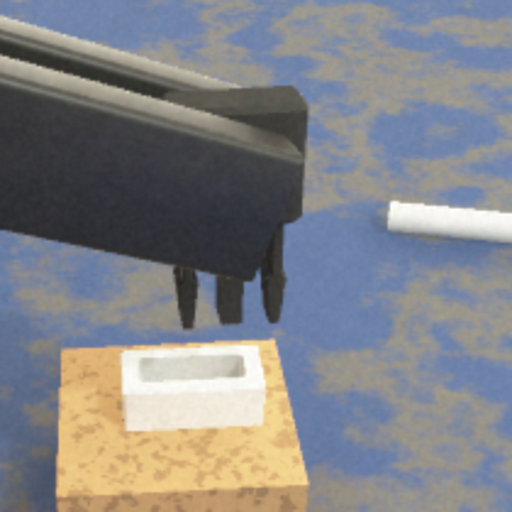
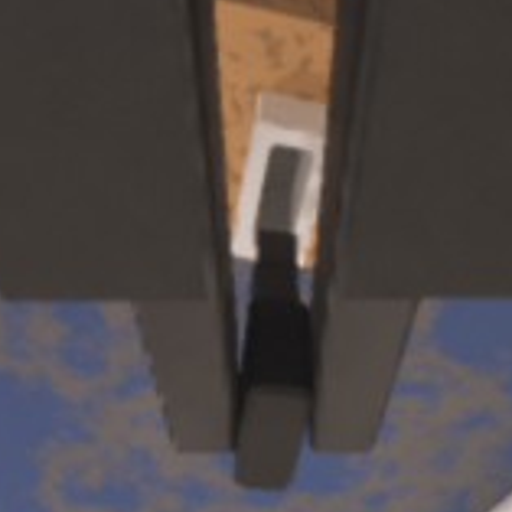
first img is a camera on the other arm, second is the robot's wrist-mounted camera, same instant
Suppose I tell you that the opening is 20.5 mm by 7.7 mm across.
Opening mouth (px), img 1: (191, 367)
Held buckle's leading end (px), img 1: (228, 316)
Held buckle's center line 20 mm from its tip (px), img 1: (230, 215)
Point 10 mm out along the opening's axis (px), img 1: (191, 323)
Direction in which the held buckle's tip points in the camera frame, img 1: [0.01, 0.80, 0.61]
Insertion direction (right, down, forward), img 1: [0.01, 0.77, 0.64]
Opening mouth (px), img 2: (280, 201)
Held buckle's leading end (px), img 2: (270, 274)
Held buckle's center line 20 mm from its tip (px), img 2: (271, 353)
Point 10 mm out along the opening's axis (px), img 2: (278, 236)
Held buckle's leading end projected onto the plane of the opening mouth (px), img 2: (272, 233)
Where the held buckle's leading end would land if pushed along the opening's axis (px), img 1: (227, 366)

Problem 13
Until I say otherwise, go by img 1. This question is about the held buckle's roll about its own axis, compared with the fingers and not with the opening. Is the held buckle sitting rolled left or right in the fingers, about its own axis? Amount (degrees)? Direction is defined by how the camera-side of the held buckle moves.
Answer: 8 degrees left

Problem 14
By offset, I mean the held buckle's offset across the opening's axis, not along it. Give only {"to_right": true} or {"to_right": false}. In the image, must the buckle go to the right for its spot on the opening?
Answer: {"to_right": false}

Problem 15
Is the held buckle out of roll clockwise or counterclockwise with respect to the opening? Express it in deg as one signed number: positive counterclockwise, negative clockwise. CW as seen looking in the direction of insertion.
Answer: 3

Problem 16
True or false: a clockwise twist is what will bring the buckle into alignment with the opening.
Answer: True

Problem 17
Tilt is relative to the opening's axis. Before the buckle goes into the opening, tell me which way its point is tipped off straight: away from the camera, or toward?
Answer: Toward
